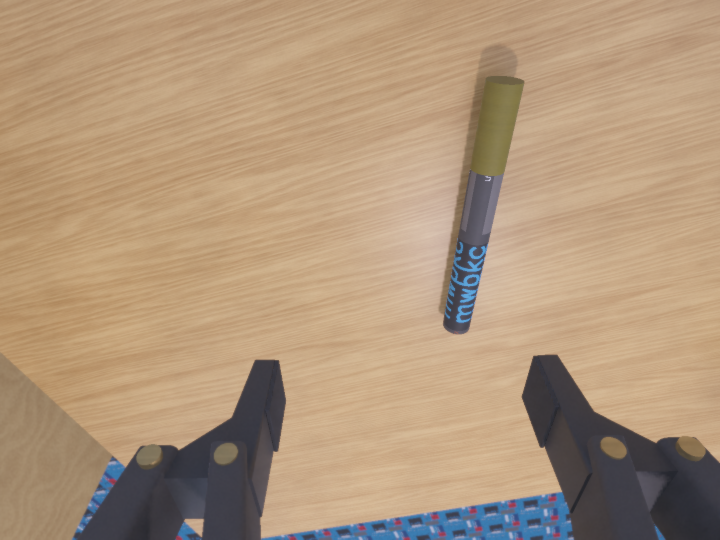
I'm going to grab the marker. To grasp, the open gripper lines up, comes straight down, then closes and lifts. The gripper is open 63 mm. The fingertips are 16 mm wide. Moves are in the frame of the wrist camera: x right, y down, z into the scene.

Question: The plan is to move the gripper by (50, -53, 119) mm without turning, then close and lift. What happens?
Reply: It's held firmly, and lifts cleanly.

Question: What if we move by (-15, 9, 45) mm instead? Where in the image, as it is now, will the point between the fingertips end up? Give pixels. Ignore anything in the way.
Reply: (351, 374)

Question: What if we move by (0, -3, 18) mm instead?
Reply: (398, 355)
